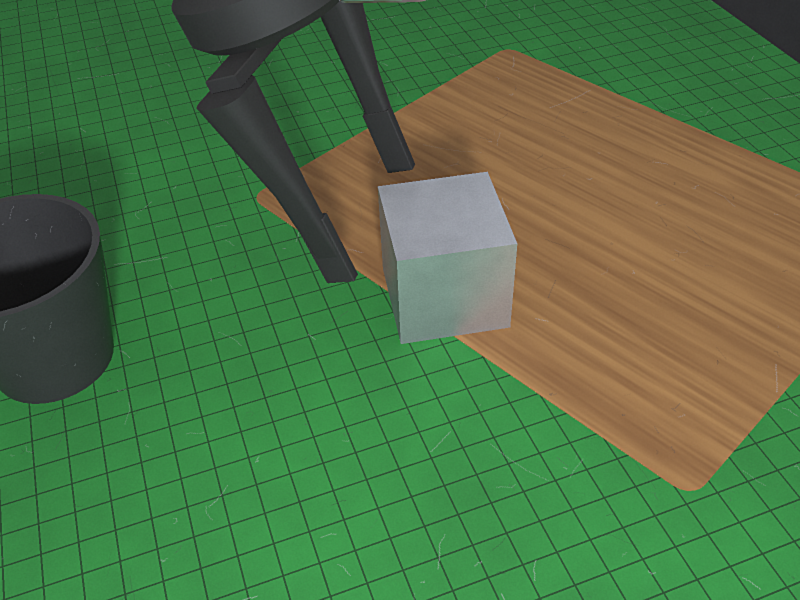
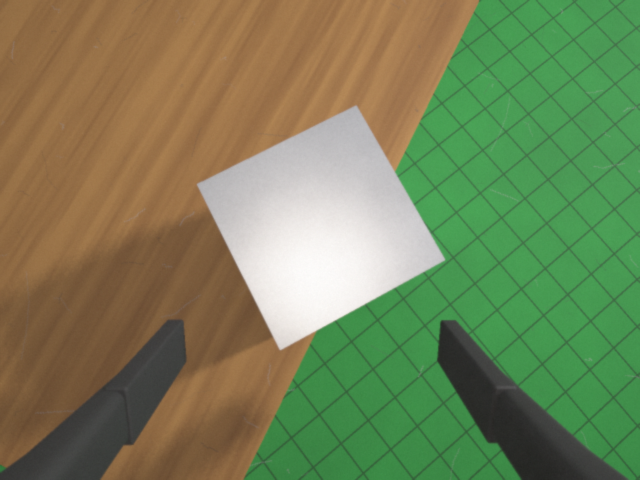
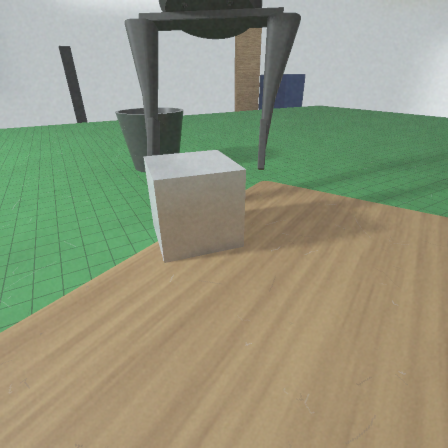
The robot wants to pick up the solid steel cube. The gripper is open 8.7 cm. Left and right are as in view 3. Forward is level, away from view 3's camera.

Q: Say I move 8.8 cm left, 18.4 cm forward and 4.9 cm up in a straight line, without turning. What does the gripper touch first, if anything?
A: The cup
